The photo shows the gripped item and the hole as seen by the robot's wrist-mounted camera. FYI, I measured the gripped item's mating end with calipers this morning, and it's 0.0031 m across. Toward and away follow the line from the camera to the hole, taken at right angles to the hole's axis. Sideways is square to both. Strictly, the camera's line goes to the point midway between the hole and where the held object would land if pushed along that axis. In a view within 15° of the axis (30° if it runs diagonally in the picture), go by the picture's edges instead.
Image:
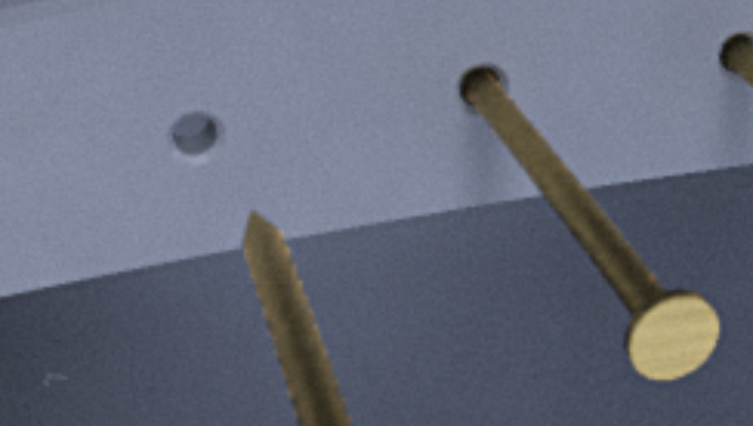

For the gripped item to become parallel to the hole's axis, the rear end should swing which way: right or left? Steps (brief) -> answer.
Tip at (252, 212)
20 mm back along its center line: (303, 357)
If it were straight, that would be at (315, 358)
The difference has a component of 11.2 px left
At about 15.4 px/mm, that's 11.2 / 15.4 = 0.7 mm
Its rear end leans asin(0.7 / 20) = 2° that way, so its tip points right
So: Right
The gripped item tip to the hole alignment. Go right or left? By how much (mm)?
Left, 1.8 mm
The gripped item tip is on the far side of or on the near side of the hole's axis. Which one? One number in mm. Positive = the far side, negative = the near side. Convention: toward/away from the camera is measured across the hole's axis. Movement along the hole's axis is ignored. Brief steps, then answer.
Tip at (252, 212), hole at (196, 138)
Gap along the axis ≈ 20.7 mm
Pushed straight in, it lands at (203, 101)
Its miss has a component of 31.1 px to the near side
Scale that way ≈ 10.13 px/mm
Offset = 31.1 / 10.13 = 3.1 mm
So: -3.1
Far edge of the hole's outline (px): (204, 156)
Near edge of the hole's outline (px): (188, 119)
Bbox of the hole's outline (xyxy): [173, 118, 218, 158]
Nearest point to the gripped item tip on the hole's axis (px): (243, 253)
